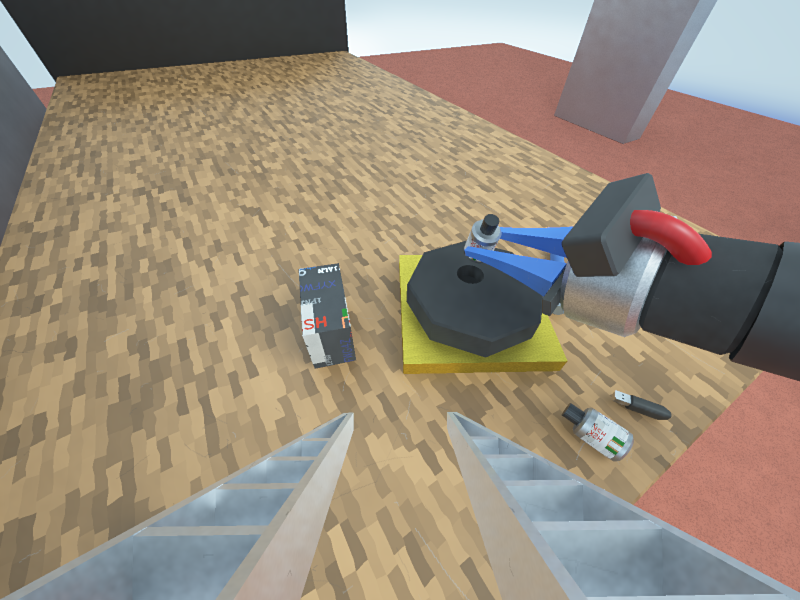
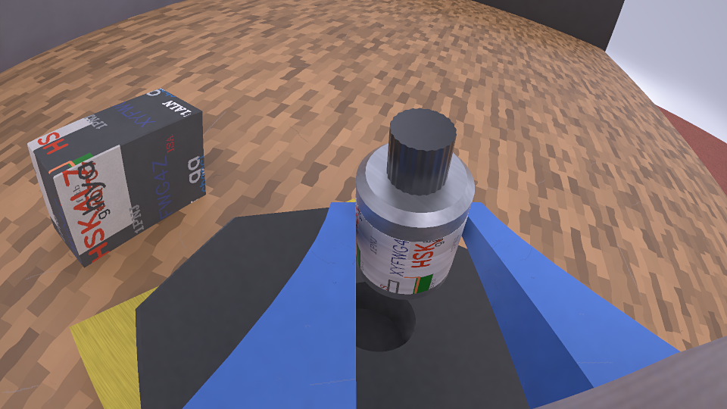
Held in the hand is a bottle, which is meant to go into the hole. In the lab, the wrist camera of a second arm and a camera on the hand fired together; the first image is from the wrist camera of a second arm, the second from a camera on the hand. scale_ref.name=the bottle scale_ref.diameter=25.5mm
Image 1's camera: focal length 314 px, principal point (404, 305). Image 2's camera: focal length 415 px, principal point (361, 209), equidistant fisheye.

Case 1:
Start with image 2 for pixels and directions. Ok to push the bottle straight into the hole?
Not yet. Swing the bottle's tail end 6 deg right and 14 deg to the far side, pivoting on its leading end. Shift the bottle 3 mm left and 1 mm to the near side. Then guide it straight in.
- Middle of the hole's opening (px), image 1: (470, 274)
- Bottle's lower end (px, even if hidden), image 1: (476, 253)
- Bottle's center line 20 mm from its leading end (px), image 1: (482, 240)
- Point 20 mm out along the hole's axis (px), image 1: (474, 258)
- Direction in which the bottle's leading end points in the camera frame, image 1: [-0.06, 0.44, 0.90]
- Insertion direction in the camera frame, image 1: [-0.03, 0.66, 0.75]
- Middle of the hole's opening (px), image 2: (373, 314)
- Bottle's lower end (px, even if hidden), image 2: (403, 261)
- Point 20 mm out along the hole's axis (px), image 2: (388, 272)
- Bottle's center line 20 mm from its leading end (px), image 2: (410, 215)
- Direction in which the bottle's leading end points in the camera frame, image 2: [-0.01, 0.64, 0.77]
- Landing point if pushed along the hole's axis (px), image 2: (383, 314)
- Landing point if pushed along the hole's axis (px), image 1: (471, 272)
